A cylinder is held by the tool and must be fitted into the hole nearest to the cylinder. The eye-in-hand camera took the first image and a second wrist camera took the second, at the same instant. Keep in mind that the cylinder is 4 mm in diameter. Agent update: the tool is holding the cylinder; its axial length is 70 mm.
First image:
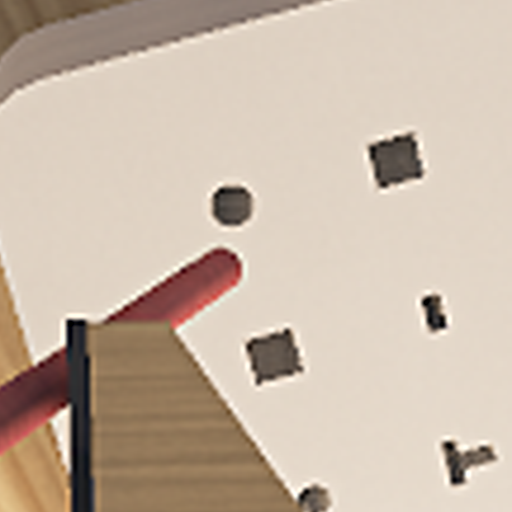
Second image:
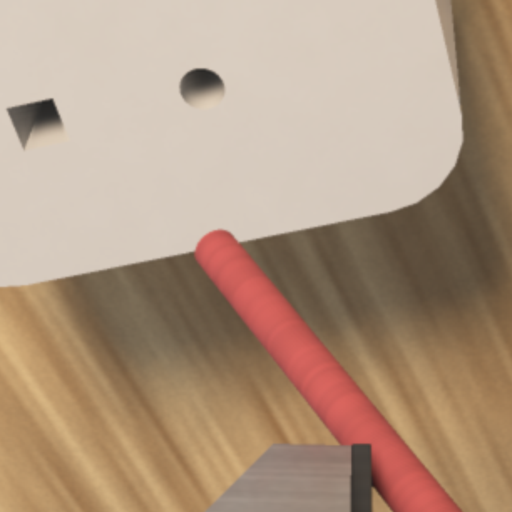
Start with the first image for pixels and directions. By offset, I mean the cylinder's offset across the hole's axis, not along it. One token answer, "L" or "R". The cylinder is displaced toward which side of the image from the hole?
L
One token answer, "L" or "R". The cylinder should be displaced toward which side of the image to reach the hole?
R
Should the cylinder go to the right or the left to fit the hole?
It should go to the right.
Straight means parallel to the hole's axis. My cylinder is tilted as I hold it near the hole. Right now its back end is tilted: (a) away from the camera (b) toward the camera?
b
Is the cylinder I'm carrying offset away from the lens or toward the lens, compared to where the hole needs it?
It's offset toward the lens.
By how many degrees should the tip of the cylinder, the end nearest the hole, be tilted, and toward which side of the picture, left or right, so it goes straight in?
27° to the left
